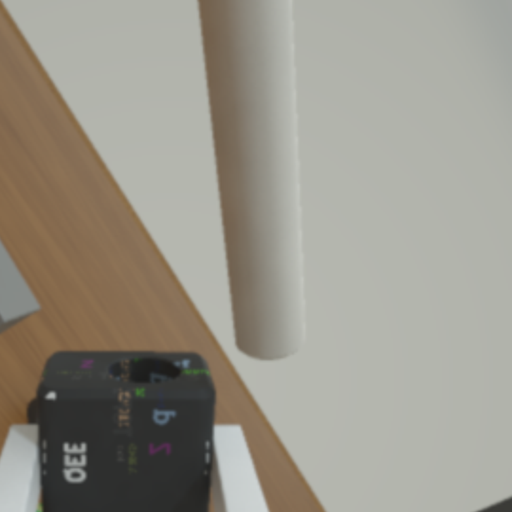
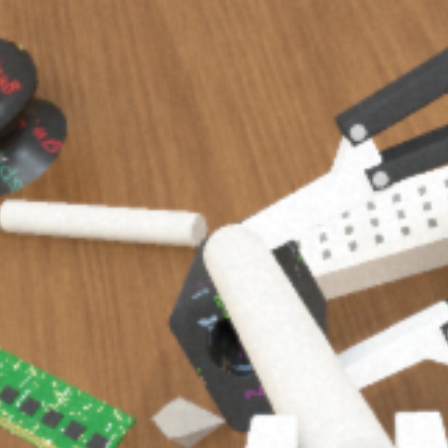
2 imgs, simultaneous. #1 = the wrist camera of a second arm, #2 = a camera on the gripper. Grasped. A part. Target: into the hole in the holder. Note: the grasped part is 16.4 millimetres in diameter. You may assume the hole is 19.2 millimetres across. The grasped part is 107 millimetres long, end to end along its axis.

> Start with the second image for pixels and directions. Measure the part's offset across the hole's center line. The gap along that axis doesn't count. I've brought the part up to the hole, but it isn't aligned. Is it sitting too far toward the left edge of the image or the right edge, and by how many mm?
The left edge, 8.1 mm
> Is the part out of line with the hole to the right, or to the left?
left
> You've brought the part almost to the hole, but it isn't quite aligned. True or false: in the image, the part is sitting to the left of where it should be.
True
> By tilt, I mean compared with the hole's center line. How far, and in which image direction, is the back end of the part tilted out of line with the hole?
17.1° to the right
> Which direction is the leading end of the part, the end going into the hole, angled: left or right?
left
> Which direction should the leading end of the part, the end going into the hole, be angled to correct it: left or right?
right
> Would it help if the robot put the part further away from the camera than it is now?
Yes
